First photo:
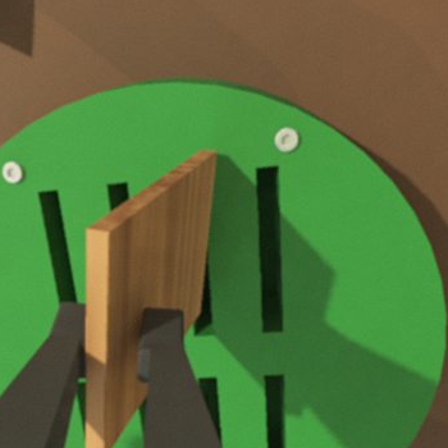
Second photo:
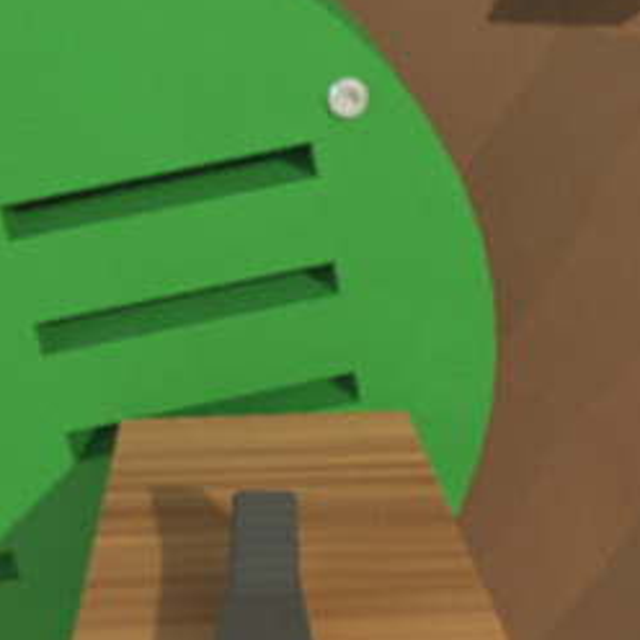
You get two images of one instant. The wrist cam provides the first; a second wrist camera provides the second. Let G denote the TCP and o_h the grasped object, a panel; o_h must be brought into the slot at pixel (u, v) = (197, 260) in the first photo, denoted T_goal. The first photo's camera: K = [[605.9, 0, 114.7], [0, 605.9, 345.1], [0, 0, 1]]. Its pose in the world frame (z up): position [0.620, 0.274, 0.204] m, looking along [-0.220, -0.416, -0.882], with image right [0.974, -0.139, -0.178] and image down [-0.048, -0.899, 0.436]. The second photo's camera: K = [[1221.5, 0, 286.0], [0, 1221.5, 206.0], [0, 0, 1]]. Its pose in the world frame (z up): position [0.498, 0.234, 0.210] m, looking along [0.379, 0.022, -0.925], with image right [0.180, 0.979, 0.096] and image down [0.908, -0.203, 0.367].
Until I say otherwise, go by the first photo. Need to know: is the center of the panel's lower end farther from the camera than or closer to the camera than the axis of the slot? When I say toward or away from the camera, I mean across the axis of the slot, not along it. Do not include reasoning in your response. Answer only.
closer
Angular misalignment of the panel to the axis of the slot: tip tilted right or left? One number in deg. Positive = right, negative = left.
11
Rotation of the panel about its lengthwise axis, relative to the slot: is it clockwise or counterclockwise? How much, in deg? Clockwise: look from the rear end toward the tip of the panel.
clockwise, 10 deg
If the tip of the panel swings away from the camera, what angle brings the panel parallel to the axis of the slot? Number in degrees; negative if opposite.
3
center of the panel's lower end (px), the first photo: (201, 235)
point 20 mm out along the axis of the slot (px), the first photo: (193, 283)
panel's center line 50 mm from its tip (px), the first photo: (142, 303)
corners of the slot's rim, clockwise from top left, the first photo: (179, 176), (201, 174), (213, 335), (194, 336)
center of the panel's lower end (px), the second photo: (264, 426)
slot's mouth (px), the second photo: (214, 418)
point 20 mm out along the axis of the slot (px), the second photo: (219, 487)
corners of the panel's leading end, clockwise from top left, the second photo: (121, 420), (405, 410), (405, 433), (122, 443)
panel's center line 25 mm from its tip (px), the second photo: (270, 487)
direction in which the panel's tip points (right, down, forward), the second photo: [-0.06, -0.18, 0.98]
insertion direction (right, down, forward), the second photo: [-0.10, -0.37, 0.93]
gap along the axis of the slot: 3.0 mm
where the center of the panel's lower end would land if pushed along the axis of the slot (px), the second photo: (263, 417)
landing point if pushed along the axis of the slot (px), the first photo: (201, 233)
